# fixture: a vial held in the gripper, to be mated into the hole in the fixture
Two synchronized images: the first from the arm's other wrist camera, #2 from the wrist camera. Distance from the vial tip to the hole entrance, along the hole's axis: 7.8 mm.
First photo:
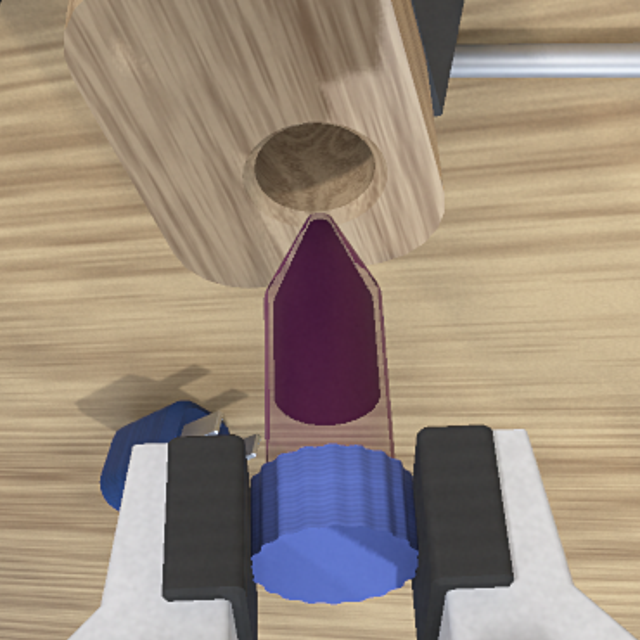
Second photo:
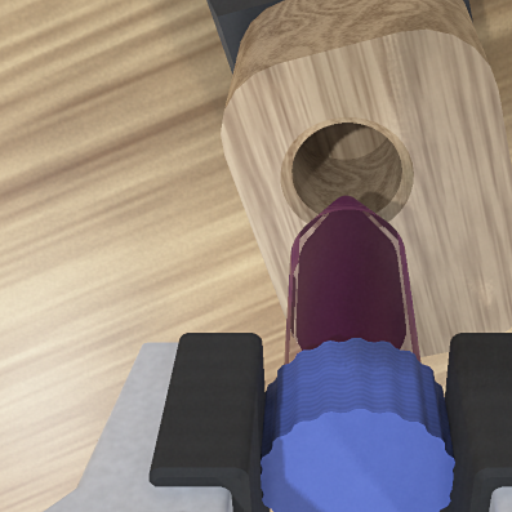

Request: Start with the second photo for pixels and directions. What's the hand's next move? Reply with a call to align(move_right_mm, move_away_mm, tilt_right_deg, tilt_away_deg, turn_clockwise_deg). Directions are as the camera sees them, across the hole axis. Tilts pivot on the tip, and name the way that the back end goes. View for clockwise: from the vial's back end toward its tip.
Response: align(0.3, 0.0, 0, 0, 0)
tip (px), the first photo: [319, 222]
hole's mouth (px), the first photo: [315, 177]
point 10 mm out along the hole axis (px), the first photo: [318, 236]
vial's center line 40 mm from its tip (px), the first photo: [332, 505]
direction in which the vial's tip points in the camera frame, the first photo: [-0.04, -0.82, 0.57]
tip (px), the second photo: [346, 206]
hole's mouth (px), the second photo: [347, 178]
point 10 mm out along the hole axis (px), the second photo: [348, 215]
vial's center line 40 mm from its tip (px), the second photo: [354, 423]
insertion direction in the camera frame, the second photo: [0.00, -0.56, 0.83]
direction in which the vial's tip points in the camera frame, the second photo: [-0.01, -0.56, 0.83]
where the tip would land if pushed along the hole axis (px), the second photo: [345, 178]
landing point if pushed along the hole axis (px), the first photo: [317, 177]

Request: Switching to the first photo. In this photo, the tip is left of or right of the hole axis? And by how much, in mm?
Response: right, 0.3 mm
